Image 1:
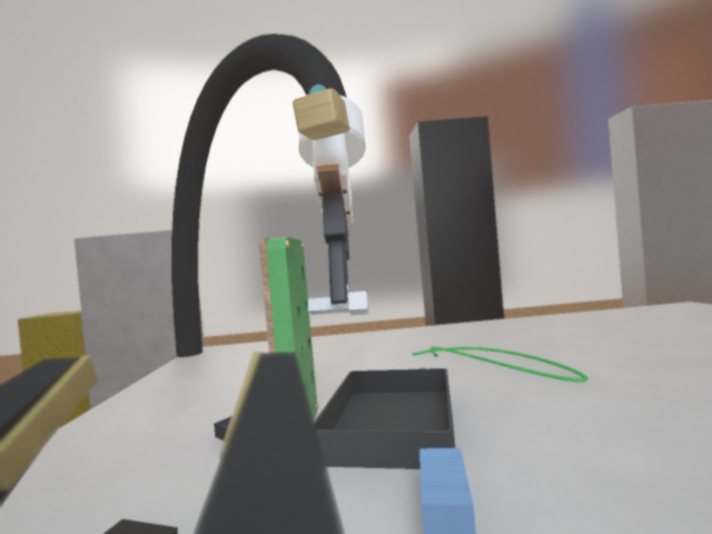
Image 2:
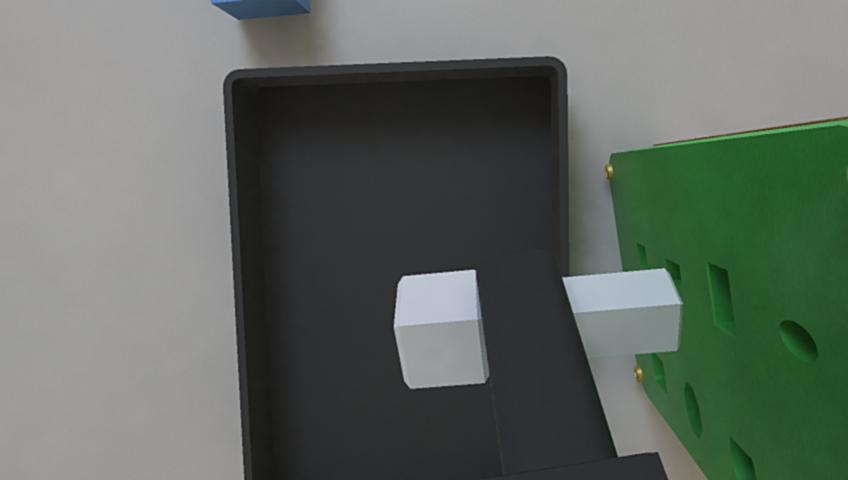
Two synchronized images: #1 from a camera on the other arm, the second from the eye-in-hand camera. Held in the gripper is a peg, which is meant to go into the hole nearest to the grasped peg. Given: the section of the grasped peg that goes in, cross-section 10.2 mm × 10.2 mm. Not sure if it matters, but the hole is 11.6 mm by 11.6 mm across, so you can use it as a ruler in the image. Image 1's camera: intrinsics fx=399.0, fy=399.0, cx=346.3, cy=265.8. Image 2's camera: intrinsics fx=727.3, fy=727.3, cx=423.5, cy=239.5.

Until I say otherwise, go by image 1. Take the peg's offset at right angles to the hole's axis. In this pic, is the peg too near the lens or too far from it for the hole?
Too near
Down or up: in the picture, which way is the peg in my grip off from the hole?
up
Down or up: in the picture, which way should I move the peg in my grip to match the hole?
down
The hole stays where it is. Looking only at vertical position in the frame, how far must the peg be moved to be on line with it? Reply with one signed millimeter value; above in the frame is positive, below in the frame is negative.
-4.4 mm
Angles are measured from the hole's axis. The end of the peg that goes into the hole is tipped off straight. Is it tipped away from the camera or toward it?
away
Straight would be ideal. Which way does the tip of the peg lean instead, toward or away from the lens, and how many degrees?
Away from the lens, 4°
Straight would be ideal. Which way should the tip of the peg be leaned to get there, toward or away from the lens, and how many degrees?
Toward the lens, 4°
